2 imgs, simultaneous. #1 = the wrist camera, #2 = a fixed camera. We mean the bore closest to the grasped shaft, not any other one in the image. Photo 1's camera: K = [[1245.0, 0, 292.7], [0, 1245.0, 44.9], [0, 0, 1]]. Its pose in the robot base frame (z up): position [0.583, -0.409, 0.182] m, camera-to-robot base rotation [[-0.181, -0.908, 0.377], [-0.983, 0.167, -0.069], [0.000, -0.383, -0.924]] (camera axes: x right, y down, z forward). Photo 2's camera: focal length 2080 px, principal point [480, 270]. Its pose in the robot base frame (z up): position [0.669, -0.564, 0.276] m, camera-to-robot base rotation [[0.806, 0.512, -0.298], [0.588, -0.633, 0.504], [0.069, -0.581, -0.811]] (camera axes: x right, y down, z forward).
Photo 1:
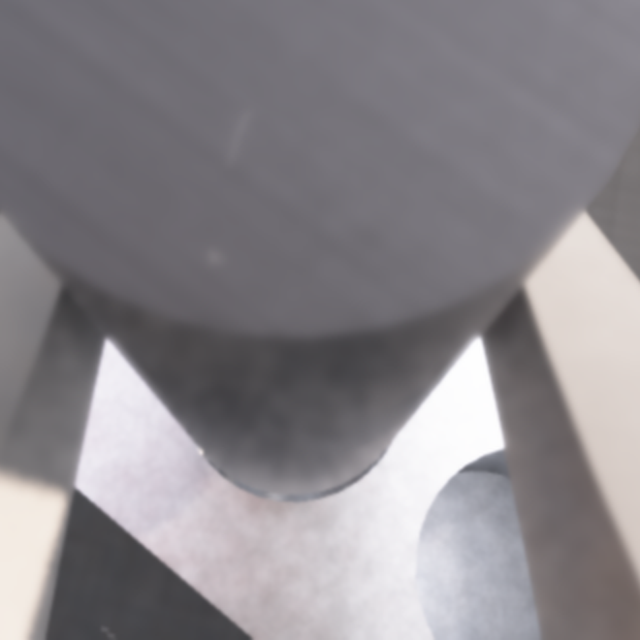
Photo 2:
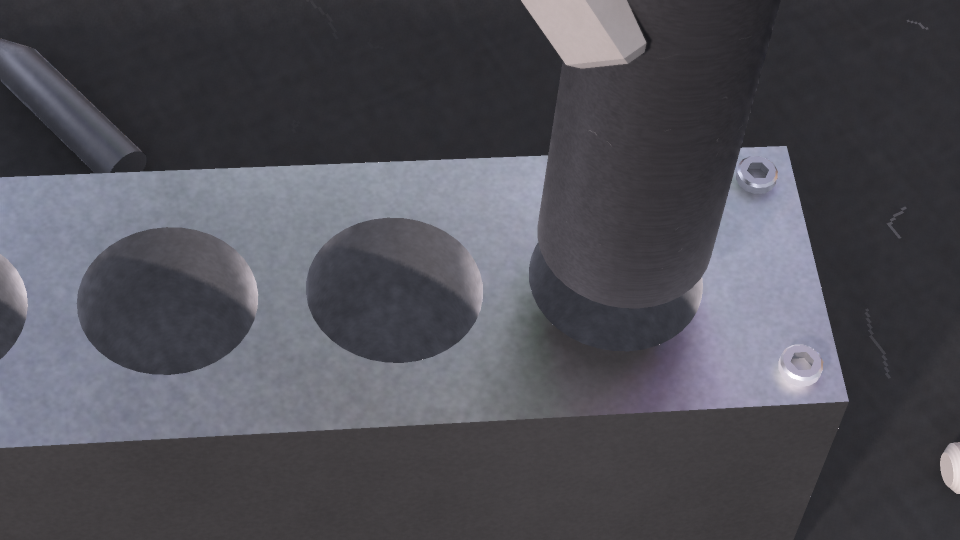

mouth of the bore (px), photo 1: [293, 381]
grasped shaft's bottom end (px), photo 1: [293, 367]
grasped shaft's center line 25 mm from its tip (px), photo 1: [293, 321]
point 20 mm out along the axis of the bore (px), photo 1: [293, 351]
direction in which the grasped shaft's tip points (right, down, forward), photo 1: [0.00, 0.38, 0.92]
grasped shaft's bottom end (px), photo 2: [625, 235]
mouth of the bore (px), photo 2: [615, 278]
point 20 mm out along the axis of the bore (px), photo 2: [635, 187]
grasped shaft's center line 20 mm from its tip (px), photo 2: [645, 139]
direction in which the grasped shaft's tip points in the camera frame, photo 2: [-0.07, 0.58, 0.81]
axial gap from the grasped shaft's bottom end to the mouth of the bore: 9.6 mm
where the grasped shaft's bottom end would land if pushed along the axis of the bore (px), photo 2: [616, 278]
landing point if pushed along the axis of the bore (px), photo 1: [293, 381]
